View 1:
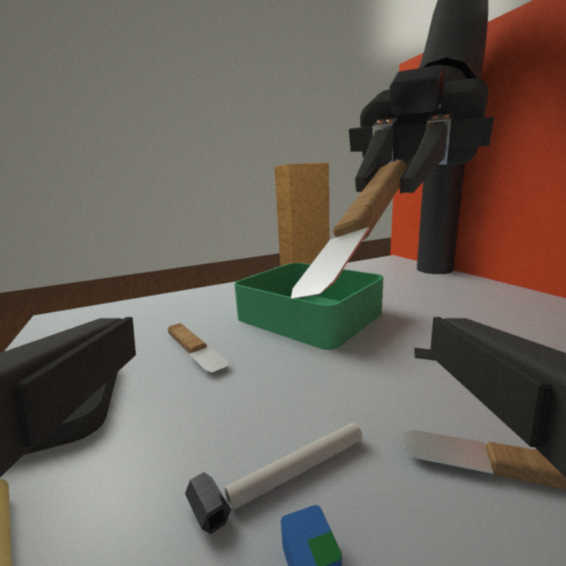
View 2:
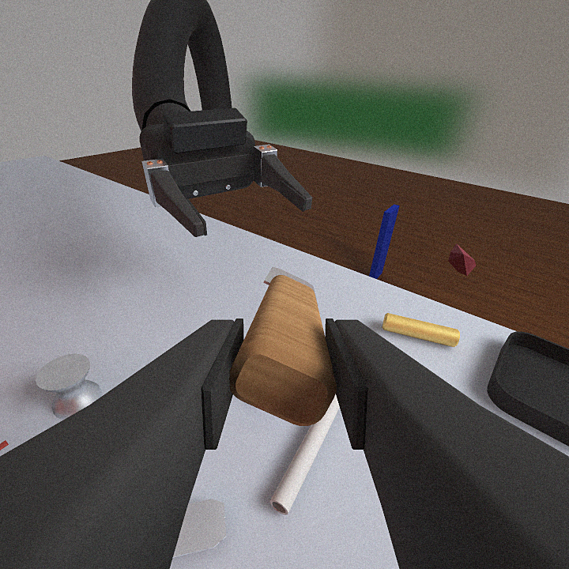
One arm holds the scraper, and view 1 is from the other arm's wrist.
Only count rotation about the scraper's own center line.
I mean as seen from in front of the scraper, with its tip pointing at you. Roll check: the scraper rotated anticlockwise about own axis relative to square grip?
yes

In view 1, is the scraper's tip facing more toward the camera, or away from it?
toward

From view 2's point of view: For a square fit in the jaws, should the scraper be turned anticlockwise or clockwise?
anticlockwise

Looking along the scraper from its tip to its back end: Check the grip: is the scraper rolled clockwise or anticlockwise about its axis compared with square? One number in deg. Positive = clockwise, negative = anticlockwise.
-25

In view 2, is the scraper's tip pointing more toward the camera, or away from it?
away
